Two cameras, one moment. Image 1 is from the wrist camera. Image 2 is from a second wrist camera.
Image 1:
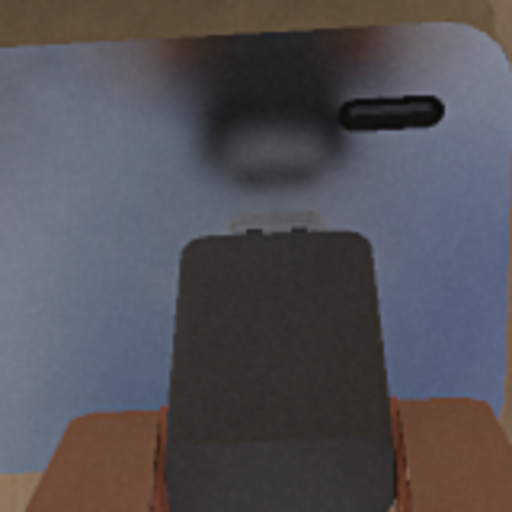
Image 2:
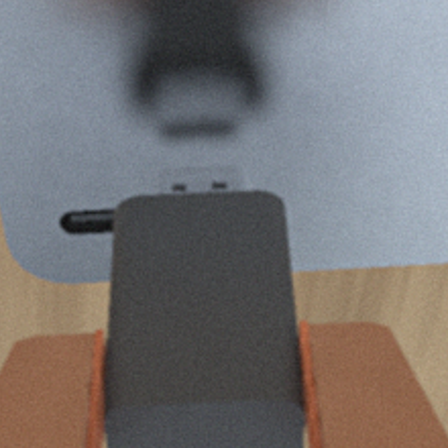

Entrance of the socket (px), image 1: [391, 113]
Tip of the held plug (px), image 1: [276, 223]
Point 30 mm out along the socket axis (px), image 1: [424, 325]
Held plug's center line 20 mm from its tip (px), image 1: [278, 368]
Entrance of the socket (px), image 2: [103, 221]
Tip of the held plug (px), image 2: [199, 175]
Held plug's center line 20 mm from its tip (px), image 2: [202, 322]
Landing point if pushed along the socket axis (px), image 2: [199, 152]
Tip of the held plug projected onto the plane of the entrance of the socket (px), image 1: [276, 200]
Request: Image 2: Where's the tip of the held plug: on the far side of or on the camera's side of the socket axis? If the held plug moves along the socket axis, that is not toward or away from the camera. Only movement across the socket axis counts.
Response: Camera's side
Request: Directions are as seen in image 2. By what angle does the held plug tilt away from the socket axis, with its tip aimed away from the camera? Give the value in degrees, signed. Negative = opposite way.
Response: 0.0
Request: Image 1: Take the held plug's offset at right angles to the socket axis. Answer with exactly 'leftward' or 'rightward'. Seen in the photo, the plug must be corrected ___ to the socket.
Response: rightward
